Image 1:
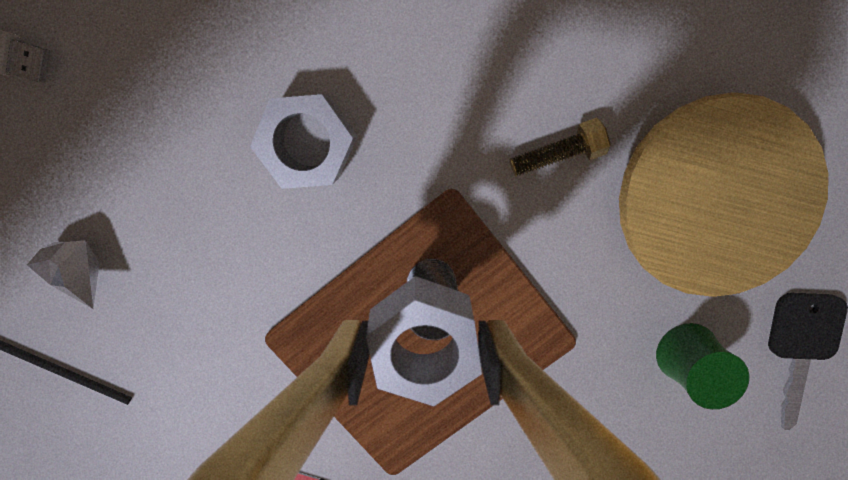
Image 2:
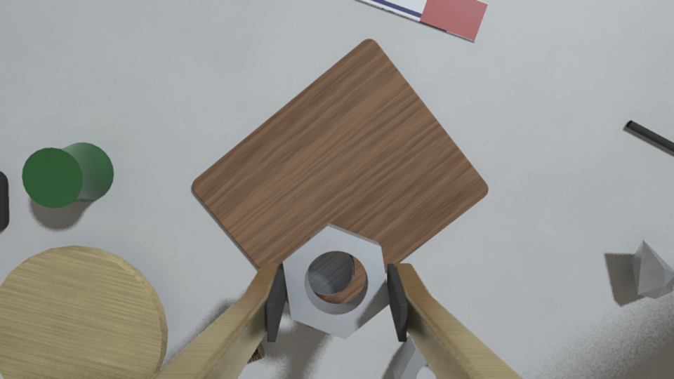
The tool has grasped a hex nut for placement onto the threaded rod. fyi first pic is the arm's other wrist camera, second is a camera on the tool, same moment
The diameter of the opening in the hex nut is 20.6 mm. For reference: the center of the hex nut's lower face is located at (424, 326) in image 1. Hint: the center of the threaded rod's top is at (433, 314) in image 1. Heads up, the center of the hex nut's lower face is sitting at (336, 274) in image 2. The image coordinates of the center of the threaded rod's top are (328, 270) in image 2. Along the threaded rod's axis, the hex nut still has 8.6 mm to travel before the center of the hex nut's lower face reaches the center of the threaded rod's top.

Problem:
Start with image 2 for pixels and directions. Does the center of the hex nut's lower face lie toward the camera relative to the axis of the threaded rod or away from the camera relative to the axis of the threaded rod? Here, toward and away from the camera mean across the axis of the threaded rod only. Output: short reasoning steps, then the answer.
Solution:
Image 2: leading end at (336, 274), threaded rod at (328, 270)
Image 1: leading end at (424, 326), threaded rod at (433, 314)
Let g be the gap along the axis, d the offset away from image 2's camera, and s the offset to the right in image 2
s ≈ 3.2 mm
In image 2 it looks 1.2 mm out along the axis: 0.27 g + 0.96 d - 0.03 s = 1.2
In image 1 it looks 3.8 mm out along the axis: 0.36 g - 0.93 d - 0.09 s = 3.8
Solving: g = 8.6 mm, d = -1.1 mm
Final answer: toward
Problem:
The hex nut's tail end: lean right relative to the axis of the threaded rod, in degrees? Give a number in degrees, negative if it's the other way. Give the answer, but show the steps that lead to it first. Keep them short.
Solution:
Leading end at (336, 274)
10 mm back along its center line: (336, 279)
If it were straight, that would be at (336, 283)
The difference has a component of 0.4 px left
At about 2.99 px/mm, that's 0.4 / 2.99 = 0.1 mm
Its tail end leans asin(0.1 / 10) = 1° that way, so its leading end points right
Final answer: -1
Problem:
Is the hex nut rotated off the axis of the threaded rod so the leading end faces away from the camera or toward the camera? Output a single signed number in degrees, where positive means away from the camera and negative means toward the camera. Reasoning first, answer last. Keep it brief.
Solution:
Leading end at (336, 274)
10 mm back along its center line: (336, 279)
If it were straight, that would be at (336, 283)
The difference has a component of 3.8 px toward the camera
At about 2.9 px/mm, that's 3.8 / 2.9 = 1.3 mm
Its tail end leans asin(1.3 / 10) = 7° that way, so its leading end points away from the camera
Final answer: 7
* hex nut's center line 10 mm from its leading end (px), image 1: (424, 343)
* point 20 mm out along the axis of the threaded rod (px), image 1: (434, 338)
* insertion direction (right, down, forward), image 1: [0.00, -0.23, 0.97]
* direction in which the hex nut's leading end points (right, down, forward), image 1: [-0.01, -0.36, 0.93]
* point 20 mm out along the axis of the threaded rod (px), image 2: (327, 287)
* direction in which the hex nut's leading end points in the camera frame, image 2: [0.01, 0.01, 1.00]
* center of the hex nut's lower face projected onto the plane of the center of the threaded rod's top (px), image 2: (337, 268)
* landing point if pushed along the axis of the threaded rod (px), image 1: (423, 317)
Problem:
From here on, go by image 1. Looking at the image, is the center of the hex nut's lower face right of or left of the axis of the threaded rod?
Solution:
left
